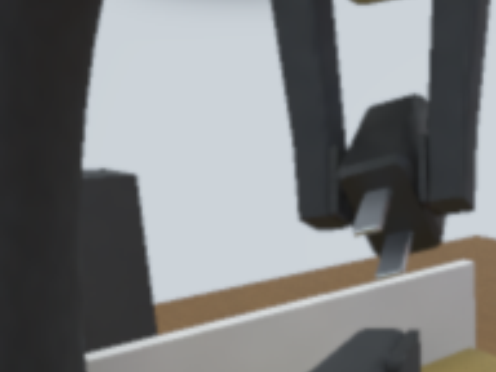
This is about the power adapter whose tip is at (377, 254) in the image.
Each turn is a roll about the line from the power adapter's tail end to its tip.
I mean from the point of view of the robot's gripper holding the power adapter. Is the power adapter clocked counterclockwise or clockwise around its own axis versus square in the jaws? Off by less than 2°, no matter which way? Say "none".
Clockwise
